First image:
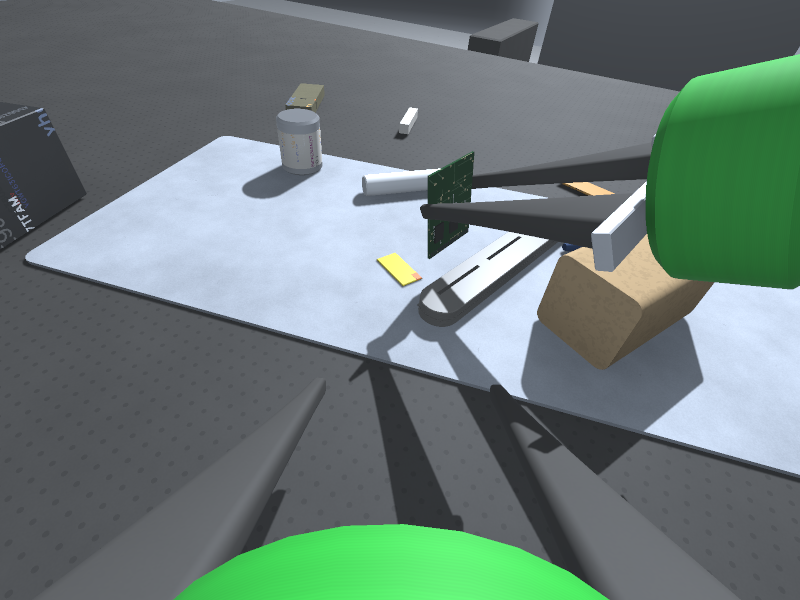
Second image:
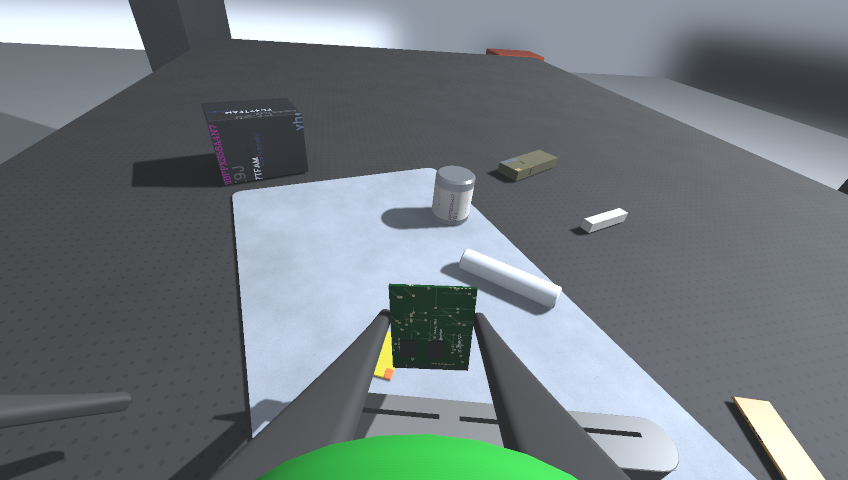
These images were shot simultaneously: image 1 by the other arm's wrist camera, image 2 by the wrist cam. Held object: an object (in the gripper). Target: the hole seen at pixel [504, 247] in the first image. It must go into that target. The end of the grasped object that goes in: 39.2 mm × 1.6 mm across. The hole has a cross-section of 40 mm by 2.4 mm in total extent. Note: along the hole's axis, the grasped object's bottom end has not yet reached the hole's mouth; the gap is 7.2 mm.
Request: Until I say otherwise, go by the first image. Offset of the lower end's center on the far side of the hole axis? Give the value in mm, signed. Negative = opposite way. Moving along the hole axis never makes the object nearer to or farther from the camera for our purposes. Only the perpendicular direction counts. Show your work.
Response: The first image: lower end at (448, 244), hole at (504, 247)
The second image: lower end at (430, 368), hole at (500, 422)
Let g be the gap along the axis, d the offset away from the first image's camera, and s the offset to the right in the first image
s ≈ -35.8 mm
In the first image it looks -7.0 mm out along the axis: 0.84 g + 0.55 d + 0.04 s = -7.0
In the second image it looks -41.6 mm across the axis (right is positive): 0.54 d + 0.84 s = -41.6
Solving: g = 7.3 mm, d = -21.3 mm
=> -21.3
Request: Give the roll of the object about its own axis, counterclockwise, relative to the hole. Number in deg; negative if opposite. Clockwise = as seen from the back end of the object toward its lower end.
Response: 0
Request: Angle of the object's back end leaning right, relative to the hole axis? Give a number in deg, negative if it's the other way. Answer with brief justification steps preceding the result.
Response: Lower end at (448, 244)
50 mm back along its center line: (451, 171)
If it were straight, that would be at (462, 171)
The difference has a component of 10.0 px left
At about 1.78 px/mm, that's 10.0 / 1.78 = 5.6 mm
Its back end leans asin(5.6 / 50) = 6° that way, so its lower end points right
=> -6
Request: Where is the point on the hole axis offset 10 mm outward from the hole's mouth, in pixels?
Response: (508, 235)
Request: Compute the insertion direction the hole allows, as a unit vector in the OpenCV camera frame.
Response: [-0.06, 0.73, 0.68]
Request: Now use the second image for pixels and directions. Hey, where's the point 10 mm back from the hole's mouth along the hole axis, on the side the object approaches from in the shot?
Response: (504, 411)
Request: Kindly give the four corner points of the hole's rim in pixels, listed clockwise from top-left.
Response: (459, 416), (540, 423), (541, 428), (459, 421)
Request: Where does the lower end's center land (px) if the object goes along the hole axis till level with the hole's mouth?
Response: (429, 376)
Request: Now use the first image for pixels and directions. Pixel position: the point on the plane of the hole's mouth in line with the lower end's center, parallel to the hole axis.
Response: (447, 253)
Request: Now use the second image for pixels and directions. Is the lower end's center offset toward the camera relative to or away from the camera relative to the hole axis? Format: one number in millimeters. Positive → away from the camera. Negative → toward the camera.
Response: 9.8
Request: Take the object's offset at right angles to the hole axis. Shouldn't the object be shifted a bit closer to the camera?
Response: Yes
